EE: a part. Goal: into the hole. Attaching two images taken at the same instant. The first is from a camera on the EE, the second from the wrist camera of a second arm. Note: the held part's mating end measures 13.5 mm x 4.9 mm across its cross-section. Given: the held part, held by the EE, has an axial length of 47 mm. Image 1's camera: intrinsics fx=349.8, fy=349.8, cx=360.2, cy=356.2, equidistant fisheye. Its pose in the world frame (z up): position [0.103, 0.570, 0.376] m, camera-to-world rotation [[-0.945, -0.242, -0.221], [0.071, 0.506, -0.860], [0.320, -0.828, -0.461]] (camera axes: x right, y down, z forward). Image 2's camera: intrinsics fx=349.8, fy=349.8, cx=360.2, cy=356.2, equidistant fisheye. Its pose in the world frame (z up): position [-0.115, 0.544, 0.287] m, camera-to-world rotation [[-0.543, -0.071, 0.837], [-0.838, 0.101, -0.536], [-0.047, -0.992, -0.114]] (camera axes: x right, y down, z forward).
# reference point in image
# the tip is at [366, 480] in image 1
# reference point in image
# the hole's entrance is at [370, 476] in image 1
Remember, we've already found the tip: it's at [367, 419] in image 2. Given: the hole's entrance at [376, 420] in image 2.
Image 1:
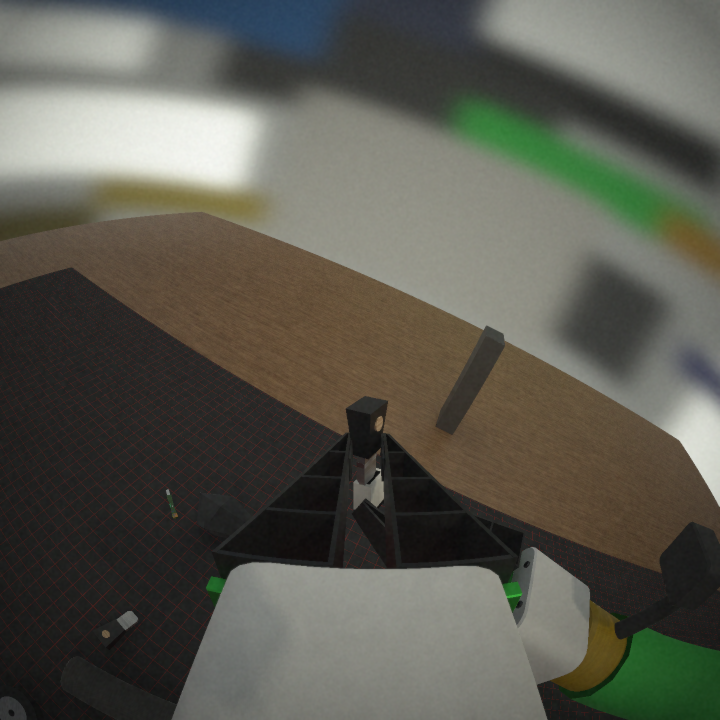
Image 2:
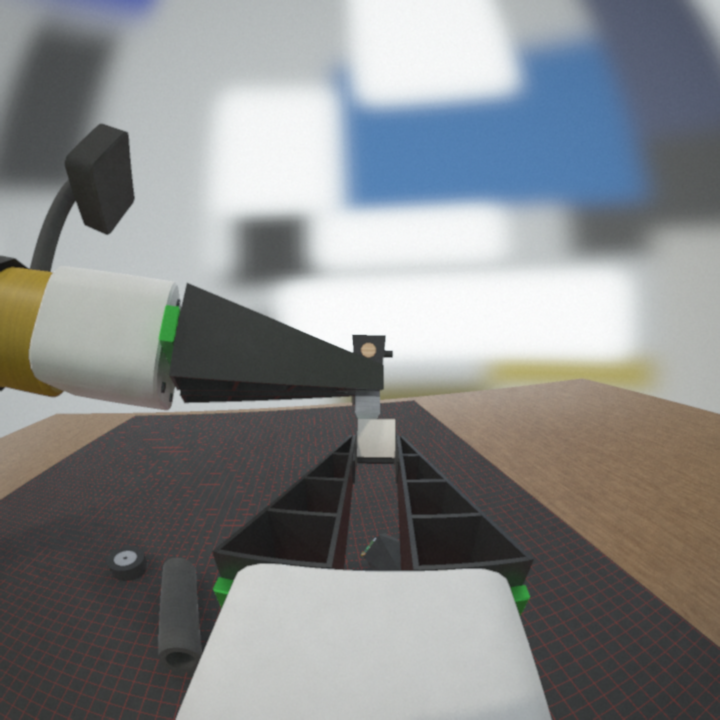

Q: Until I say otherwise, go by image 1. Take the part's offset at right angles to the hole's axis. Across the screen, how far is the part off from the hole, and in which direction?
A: 2.2 mm to the left
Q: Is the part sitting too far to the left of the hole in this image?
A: Yes
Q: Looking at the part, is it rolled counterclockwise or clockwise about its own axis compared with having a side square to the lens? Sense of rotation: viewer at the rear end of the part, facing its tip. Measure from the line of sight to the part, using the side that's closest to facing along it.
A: clockwise
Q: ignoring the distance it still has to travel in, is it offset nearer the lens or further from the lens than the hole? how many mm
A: nearer the lens, 4.6 mm
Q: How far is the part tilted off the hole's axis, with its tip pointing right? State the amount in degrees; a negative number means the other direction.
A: 0.0
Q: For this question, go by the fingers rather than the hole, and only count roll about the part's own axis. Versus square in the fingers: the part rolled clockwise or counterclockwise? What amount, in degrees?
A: 27.9° clockwise
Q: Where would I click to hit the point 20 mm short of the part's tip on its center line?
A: [366, 450]
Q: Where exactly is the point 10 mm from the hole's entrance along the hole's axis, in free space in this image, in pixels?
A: [370, 462]
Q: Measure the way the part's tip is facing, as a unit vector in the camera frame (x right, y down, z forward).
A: [-0.01, 0.97, 0.26]
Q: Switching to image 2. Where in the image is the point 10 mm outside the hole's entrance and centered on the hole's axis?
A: [376, 402]
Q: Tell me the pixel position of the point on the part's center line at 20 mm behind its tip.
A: [368, 384]
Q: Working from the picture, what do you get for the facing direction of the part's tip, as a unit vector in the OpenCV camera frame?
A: [-0.03, 0.96, -0.28]
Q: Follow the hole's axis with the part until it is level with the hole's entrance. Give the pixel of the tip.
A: [367, 420]
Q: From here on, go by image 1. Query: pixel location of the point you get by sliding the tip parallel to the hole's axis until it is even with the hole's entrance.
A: [366, 480]
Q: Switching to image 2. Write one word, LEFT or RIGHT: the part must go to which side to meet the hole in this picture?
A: RIGHT
